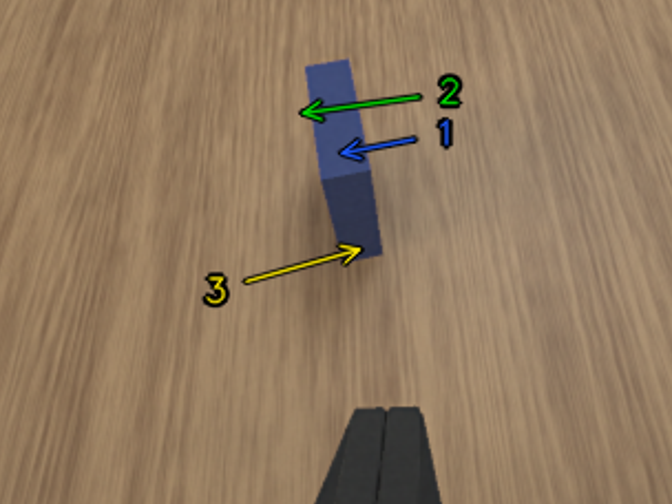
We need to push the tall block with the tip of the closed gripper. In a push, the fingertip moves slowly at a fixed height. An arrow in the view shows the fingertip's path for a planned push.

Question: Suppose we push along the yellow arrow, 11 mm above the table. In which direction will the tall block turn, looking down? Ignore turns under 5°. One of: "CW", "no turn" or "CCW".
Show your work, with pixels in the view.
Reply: The push goes from [245, 281] to [359, 249].
In the view, it goes mostly right.
The center of mass is at [345, 165]. Projected to the push's height, it's at [352, 197].
The push's line passes below the center of mass.
Pushing right, below the center of mass, turns it counterclockwise.
Answer: CCW
